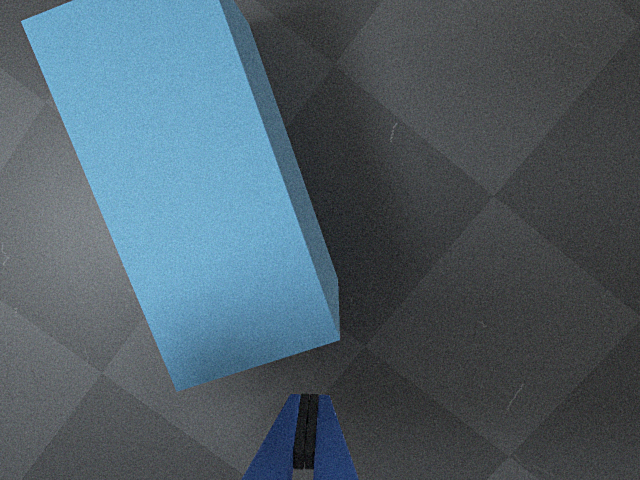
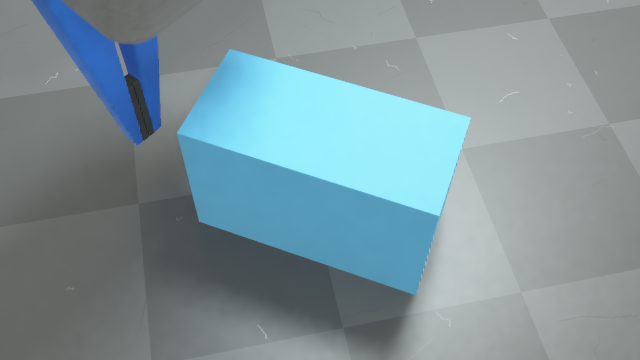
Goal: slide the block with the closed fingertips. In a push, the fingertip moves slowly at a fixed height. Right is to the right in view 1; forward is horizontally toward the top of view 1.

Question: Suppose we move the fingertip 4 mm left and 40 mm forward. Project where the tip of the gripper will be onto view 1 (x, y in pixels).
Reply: (292, 241)

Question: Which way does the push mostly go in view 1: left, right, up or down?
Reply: up

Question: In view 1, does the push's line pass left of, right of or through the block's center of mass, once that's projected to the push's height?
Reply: Right of it

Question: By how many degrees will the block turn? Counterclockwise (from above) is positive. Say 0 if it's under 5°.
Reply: 6
